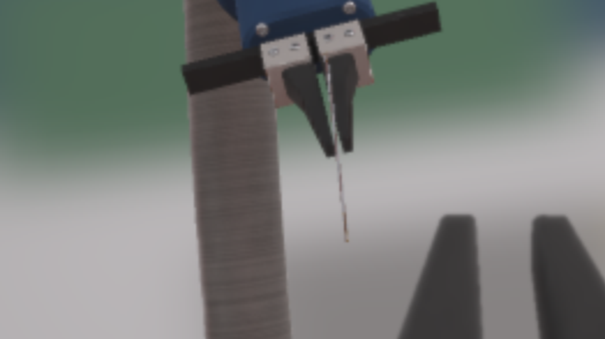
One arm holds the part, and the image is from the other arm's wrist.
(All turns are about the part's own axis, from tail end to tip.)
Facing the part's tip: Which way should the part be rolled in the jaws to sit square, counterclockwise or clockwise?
Counterclockwise

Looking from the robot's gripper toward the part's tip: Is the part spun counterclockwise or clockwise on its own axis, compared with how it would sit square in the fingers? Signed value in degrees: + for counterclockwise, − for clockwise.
+8

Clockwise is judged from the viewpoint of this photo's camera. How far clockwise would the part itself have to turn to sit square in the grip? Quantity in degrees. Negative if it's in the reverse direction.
-8

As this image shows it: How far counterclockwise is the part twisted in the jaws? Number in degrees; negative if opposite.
-8
